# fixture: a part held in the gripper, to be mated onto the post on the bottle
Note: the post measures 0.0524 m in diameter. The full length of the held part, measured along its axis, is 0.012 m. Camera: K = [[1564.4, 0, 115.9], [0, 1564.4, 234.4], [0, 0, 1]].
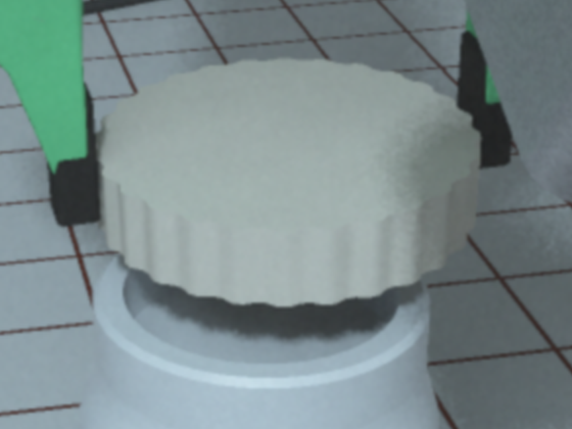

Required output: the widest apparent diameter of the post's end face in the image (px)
324
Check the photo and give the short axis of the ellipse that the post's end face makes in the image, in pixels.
163
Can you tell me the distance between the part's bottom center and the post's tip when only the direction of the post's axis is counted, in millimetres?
11
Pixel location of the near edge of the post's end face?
x=257, y=377
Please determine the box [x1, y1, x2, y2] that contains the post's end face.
[100, 215, 424, 377]
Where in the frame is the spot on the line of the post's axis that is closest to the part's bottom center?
x=261, y=224
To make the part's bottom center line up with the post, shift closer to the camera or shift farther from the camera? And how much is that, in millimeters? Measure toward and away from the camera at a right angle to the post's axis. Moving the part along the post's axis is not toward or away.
7 mm closer
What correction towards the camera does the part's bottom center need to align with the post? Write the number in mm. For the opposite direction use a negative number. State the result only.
7
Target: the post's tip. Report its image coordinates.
x=260, y=288
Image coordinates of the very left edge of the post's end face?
x=100, y=284
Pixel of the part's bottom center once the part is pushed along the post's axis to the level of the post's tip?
x=282, y=268
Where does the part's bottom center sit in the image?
x=283, y=205
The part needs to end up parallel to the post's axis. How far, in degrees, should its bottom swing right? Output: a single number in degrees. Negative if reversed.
-1.4
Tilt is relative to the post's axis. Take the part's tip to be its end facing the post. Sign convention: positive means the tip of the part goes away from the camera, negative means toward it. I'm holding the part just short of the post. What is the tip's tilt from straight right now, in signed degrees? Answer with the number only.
1.9
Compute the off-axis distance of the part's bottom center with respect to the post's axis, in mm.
7
